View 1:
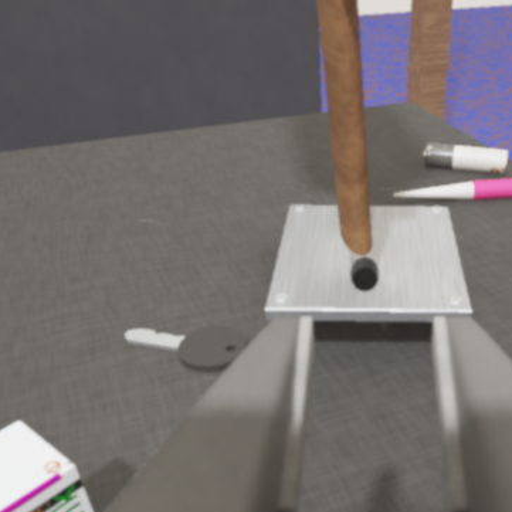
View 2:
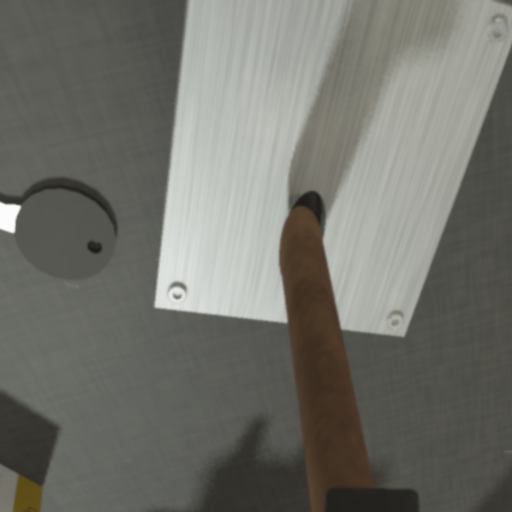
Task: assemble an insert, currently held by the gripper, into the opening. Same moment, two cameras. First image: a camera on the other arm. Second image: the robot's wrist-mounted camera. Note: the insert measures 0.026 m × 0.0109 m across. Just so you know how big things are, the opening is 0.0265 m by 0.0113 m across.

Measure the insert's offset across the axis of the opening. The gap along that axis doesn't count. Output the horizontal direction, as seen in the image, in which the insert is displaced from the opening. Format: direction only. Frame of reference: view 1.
left
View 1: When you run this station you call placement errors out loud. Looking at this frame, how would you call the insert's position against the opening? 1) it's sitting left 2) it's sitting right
1
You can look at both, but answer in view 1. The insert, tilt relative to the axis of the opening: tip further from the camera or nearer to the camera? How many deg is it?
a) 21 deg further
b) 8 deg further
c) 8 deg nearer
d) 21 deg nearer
b
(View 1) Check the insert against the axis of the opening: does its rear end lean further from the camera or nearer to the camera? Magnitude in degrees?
nearer, 8 deg
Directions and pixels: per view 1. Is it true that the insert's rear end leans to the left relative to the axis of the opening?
yes
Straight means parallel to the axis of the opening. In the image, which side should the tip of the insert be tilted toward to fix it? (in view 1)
Left
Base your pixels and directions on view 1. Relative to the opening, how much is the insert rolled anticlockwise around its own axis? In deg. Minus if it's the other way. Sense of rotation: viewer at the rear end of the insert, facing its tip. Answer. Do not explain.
15
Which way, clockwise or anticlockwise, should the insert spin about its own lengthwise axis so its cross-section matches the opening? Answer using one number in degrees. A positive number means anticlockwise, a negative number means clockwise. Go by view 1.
-15
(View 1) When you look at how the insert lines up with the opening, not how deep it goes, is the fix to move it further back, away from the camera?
No
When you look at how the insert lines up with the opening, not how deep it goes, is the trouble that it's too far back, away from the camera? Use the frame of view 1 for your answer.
Yes
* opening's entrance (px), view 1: [364, 273]
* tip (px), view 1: [355, 235]
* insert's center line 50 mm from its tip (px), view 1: [345, 107]
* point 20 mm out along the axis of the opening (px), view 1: [365, 226]
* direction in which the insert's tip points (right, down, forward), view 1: [0.05, 0.71, 0.70]
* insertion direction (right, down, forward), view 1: [-0.02, 0.80, 0.60]
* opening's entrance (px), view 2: [301, 240]
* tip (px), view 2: [301, 255]
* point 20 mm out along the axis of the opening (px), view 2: [317, 275]
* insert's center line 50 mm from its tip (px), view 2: [325, 397]
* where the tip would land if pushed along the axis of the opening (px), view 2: [290, 229]
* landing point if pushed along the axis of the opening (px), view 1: [355, 270]
